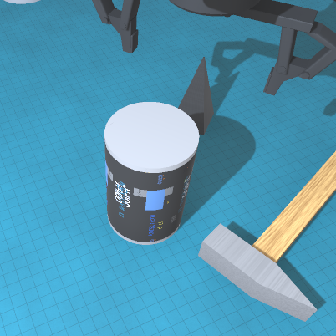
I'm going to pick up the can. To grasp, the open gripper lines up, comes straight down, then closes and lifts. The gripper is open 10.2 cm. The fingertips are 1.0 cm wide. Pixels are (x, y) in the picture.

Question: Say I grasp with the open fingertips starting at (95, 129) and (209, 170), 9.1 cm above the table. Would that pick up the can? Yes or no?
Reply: Yes
